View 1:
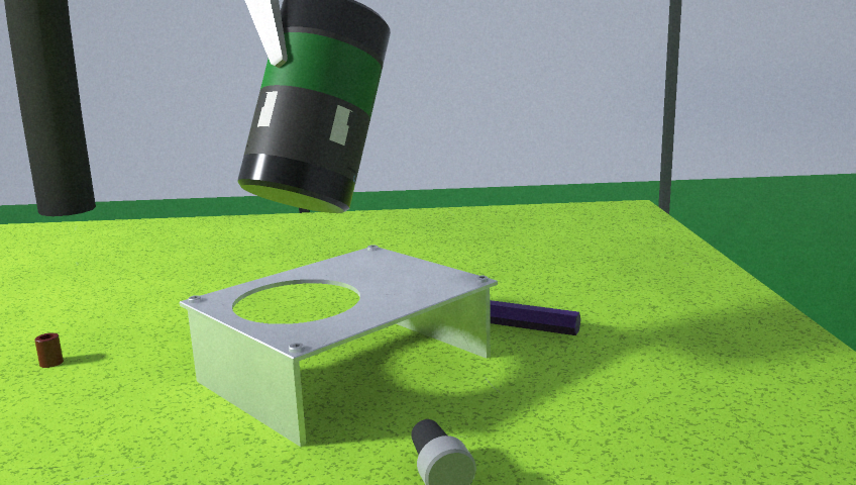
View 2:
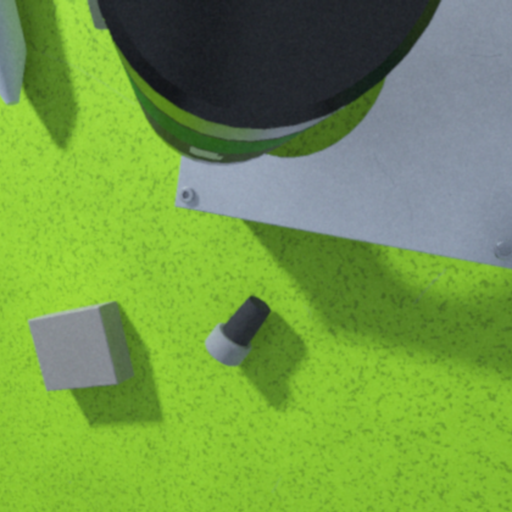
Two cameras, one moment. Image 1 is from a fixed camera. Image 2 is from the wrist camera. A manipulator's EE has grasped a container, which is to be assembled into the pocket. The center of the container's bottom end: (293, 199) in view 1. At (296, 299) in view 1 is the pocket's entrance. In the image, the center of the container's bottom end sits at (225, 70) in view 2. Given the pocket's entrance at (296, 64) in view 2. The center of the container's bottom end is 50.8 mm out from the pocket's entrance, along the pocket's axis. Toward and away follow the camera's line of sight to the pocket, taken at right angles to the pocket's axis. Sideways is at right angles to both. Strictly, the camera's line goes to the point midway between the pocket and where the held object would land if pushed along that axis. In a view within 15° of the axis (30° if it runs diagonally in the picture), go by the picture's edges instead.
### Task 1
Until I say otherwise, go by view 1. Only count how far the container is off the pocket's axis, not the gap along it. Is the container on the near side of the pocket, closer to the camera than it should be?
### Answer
Yes

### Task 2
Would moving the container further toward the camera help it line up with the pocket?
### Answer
No

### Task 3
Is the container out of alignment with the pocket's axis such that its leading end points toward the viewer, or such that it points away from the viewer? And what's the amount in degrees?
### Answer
20.3° toward

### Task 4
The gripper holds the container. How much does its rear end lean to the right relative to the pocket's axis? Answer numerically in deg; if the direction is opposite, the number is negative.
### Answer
18.1

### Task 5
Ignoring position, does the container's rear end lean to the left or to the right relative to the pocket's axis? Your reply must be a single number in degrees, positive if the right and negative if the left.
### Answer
18.1

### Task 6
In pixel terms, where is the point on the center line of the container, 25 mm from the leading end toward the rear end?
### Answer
(306, 146)

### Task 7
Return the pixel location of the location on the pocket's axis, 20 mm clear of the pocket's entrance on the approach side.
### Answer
(293, 259)

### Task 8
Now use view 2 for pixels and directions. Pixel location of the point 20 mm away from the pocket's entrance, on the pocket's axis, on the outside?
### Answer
(278, 54)

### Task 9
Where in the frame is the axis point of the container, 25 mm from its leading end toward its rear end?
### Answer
(233, 46)

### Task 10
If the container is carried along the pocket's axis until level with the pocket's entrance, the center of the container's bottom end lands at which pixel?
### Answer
(282, 91)

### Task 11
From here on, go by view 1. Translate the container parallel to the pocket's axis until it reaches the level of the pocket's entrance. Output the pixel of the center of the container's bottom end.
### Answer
(302, 305)

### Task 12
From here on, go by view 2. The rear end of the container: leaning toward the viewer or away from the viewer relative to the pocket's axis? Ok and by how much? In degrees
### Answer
23.7° toward

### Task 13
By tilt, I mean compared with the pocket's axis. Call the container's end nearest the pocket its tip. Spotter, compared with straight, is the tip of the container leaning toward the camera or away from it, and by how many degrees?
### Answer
Away from the camera, 23.7°
